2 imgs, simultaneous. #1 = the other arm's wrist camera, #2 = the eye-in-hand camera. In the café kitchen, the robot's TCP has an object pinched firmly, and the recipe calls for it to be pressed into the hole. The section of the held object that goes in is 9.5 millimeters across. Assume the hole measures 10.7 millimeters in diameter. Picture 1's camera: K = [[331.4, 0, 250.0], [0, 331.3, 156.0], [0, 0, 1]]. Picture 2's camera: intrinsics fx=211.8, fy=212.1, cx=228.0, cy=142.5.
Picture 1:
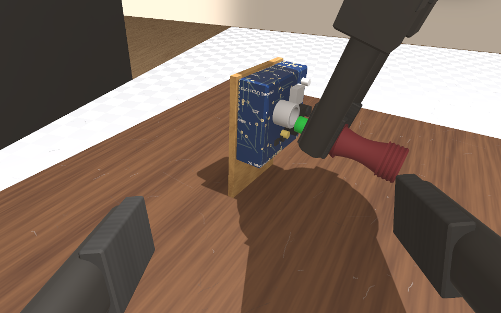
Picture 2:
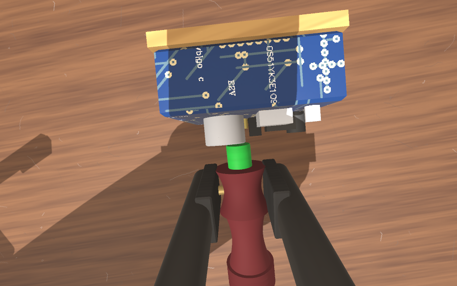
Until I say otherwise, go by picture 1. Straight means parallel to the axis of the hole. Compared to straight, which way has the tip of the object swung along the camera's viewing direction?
Toward the camera

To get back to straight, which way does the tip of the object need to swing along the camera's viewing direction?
Away from the camera

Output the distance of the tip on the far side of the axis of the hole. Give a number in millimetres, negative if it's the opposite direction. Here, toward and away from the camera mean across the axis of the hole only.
+6.5

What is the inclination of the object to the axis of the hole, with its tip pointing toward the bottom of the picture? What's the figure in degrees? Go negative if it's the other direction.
-5

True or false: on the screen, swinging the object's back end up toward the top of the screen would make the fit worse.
False
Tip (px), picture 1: (297, 123)
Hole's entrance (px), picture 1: (294, 116)
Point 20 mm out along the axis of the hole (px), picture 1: (327, 126)
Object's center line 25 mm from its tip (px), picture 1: (337, 140)
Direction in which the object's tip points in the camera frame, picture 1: [-0.83, -0.40, 0.38]
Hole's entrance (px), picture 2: (225, 144)
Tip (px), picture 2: (237, 144)
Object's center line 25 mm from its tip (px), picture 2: (244, 204)
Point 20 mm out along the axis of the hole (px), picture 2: (230, 198)
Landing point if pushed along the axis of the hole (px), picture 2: (237, 142)
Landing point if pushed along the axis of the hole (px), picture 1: (296, 123)

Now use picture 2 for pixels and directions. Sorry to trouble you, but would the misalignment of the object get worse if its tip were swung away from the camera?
No

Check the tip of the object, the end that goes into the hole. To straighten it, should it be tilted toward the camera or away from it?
Away from it
